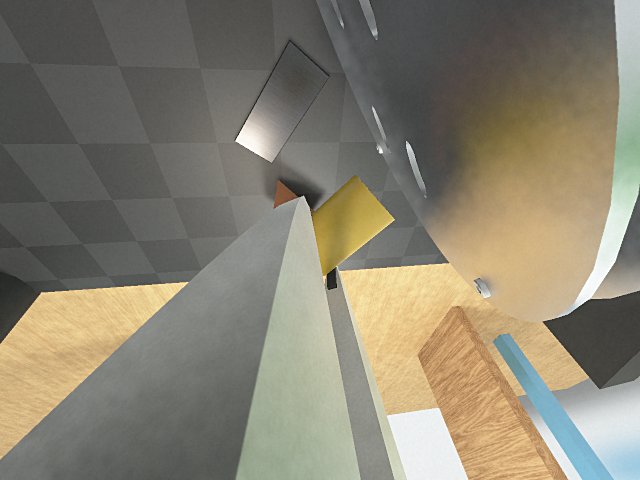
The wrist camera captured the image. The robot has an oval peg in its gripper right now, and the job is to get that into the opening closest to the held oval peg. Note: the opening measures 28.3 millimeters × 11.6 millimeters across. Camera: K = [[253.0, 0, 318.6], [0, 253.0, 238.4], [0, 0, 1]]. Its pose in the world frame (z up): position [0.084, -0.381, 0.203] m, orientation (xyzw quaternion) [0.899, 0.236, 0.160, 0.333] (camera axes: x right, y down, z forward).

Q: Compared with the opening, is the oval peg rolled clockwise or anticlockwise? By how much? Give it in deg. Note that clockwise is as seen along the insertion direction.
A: 10° anticlockwise
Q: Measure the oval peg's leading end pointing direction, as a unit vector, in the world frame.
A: [0.28, 0.95, -0.12]
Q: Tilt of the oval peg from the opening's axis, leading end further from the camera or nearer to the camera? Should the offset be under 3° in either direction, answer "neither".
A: neither
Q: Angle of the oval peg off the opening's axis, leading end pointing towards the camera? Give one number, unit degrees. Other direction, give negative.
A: 2
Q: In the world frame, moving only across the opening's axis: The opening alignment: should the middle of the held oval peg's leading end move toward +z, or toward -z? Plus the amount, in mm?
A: 5.3 mm -z
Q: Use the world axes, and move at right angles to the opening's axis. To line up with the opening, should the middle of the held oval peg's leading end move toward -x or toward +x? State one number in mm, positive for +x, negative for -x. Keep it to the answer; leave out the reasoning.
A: 1.5
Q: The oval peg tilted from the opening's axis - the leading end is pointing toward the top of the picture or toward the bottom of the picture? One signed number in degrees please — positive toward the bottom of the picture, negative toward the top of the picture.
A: -14
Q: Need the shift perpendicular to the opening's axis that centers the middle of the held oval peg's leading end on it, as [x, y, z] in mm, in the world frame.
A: [1.5, -0.8, -5.3]
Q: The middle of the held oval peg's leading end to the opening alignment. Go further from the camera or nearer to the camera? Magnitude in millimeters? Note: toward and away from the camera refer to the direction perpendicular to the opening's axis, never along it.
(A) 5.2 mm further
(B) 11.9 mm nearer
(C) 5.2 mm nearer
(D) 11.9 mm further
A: A
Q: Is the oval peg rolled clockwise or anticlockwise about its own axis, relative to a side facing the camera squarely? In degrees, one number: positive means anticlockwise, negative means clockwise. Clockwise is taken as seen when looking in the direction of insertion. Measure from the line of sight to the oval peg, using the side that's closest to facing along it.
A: -29
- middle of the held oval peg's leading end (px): (376, 198)
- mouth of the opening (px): (416, 171)
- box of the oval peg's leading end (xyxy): [355, 174, 395, 219]
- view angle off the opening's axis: 79°
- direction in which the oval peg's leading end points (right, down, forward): [0.73, -0.63, -0.28]
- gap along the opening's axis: 18.6 mm
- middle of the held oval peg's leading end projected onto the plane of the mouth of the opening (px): (421, 174)
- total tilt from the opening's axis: 14°
